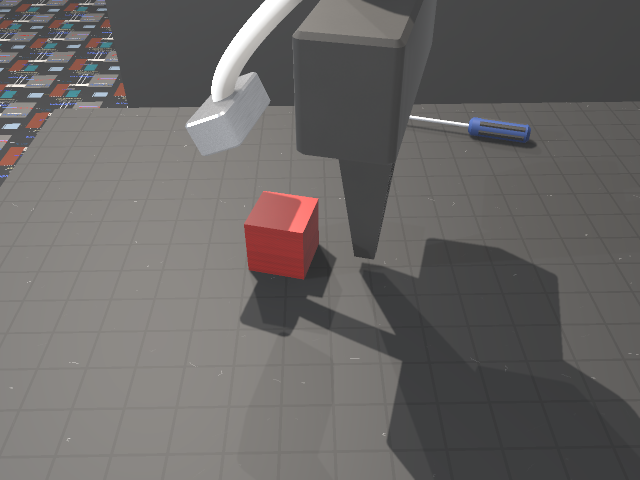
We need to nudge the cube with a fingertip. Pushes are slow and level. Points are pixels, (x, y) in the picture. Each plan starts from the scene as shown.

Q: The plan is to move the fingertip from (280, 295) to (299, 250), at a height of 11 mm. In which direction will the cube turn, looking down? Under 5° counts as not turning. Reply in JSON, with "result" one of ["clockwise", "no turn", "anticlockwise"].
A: {"result": "anticlockwise"}

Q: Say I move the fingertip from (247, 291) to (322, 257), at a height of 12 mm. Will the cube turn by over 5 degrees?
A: Yes.

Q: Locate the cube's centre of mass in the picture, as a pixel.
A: (283, 234)

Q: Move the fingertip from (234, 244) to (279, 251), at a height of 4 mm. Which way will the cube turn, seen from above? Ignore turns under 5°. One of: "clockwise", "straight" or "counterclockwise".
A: straight

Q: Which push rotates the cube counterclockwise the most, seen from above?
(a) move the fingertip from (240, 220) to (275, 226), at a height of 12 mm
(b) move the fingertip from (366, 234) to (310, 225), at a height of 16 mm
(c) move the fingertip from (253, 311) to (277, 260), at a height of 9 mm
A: (b)

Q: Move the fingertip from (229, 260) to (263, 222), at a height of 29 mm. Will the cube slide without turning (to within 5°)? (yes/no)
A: no

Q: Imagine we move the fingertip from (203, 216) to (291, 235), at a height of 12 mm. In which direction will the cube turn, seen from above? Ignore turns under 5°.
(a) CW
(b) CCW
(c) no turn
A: a

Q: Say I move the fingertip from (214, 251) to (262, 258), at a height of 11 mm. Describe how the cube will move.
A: It slides, and turns counterclockwise by about 20° (seen from above).

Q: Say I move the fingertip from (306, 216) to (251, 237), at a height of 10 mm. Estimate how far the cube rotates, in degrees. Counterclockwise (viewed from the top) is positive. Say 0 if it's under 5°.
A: 31
